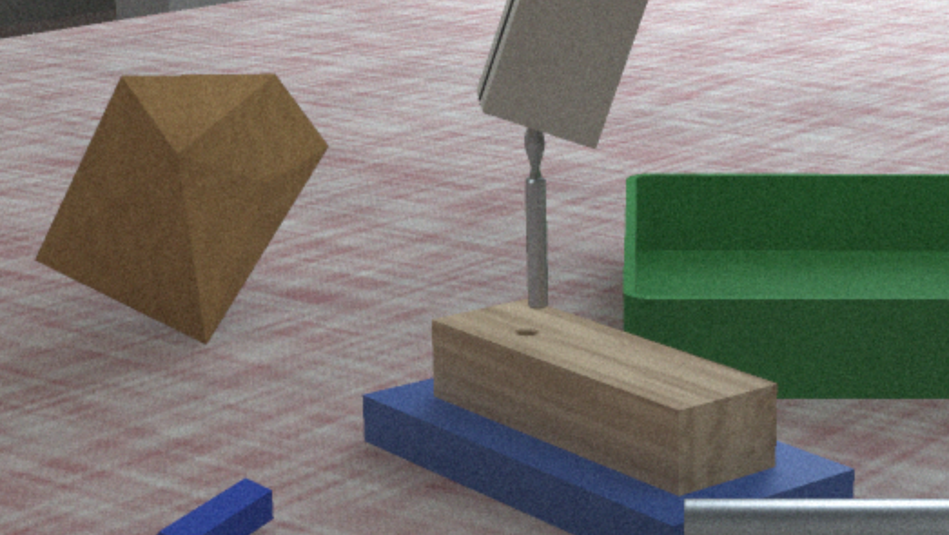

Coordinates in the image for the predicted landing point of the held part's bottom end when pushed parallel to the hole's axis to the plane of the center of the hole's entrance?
[538, 332]
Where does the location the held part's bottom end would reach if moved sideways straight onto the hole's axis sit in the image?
[526, 306]
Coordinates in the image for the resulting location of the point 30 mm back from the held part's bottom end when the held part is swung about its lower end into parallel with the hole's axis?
[535, 152]
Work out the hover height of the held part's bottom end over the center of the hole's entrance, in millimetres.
5.1 mm
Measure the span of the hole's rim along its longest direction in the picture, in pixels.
21 px
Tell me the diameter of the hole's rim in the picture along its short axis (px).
6 px
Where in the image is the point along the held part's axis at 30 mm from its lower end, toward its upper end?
[534, 153]
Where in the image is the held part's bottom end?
[538, 306]
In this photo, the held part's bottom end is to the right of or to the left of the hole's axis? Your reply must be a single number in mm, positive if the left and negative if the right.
-2.2
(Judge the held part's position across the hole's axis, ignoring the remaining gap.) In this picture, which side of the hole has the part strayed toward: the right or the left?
It has strayed toward the right.
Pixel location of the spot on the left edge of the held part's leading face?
[528, 306]
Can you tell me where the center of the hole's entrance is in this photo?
[527, 332]
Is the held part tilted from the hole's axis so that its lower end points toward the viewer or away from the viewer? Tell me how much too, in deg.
away, 1.4 deg
